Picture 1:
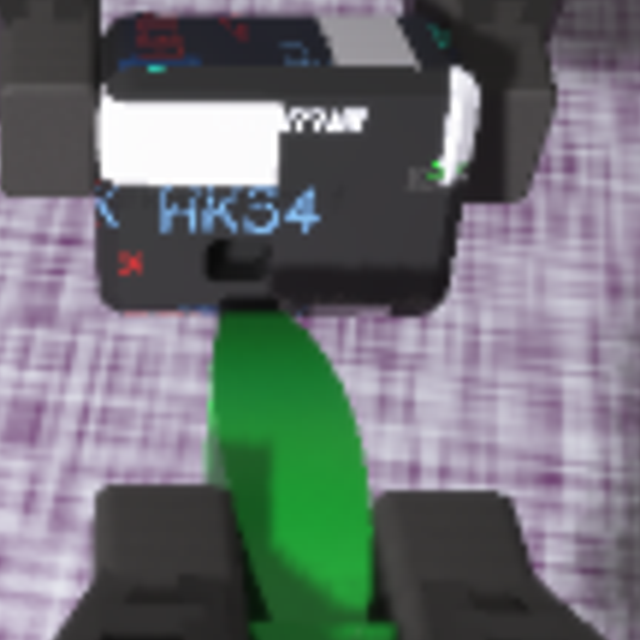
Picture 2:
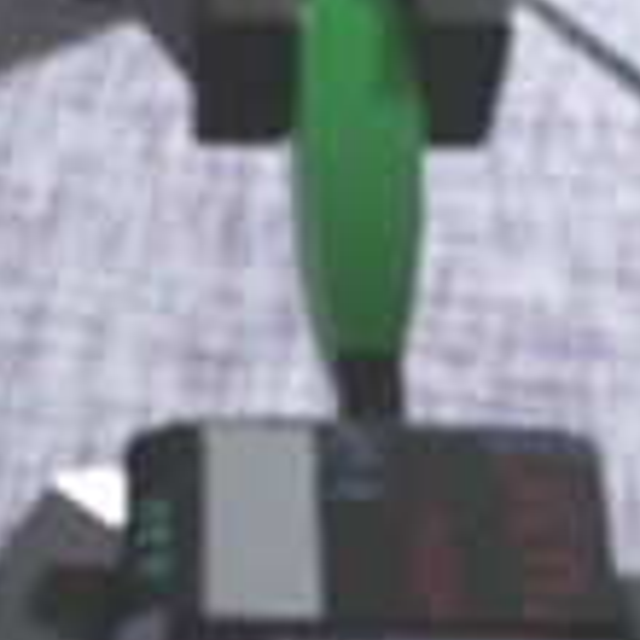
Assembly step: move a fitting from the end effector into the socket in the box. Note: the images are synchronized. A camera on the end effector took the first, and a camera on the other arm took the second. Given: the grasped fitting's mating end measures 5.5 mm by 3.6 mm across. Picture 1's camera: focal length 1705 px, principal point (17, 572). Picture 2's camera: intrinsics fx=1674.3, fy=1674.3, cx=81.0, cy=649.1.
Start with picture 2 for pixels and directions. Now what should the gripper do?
It's lined up and straight, so guide it straight in.
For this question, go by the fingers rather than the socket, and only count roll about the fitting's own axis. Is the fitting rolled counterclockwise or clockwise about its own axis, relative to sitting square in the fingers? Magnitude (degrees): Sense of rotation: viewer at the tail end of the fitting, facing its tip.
0°
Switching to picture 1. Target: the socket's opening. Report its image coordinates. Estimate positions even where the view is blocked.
(238, 261)
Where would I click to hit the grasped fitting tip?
(248, 315)
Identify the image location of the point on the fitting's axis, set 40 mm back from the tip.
(302, 590)
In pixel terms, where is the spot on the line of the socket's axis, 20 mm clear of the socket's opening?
(258, 368)
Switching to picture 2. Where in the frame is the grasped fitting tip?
(371, 420)
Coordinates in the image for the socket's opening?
(379, 535)
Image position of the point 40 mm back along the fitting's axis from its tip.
(346, 47)
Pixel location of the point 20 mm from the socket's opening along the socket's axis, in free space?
(365, 322)
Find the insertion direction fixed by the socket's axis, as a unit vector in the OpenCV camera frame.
[-0.02, 0.90, -0.44]
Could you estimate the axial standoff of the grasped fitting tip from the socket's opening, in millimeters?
10.5 mm
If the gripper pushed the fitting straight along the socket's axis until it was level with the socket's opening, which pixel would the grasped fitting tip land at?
(379, 536)
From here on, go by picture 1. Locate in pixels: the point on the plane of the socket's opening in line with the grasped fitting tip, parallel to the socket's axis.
(237, 262)
